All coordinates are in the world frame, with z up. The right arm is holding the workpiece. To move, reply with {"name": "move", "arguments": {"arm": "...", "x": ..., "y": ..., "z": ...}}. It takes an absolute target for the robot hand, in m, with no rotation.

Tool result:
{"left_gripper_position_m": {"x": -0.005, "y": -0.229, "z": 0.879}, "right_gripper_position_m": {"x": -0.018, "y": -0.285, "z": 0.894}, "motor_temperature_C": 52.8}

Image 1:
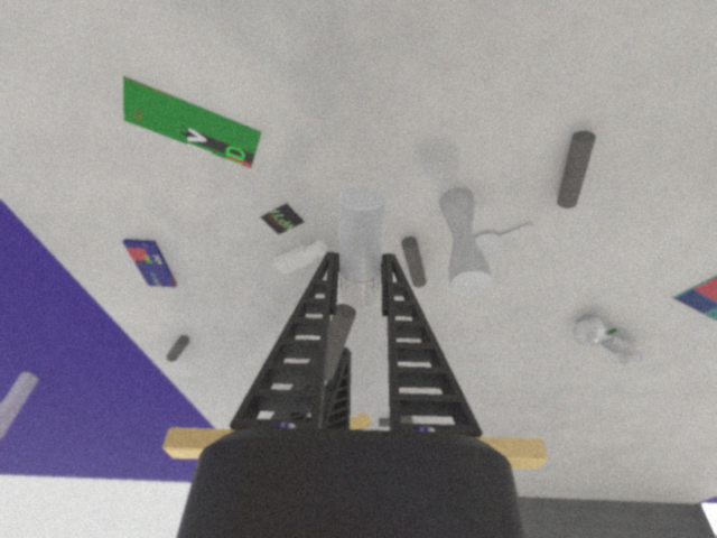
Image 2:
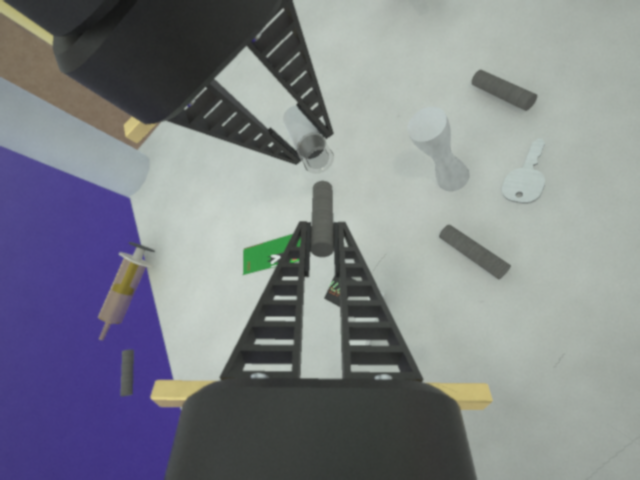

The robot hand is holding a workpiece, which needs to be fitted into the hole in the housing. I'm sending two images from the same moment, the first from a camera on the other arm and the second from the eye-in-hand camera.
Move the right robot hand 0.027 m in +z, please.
{"name": "move", "arguments": {"arm": "right", "x": -0.018, "y": -0.285, "z": 0.921}}
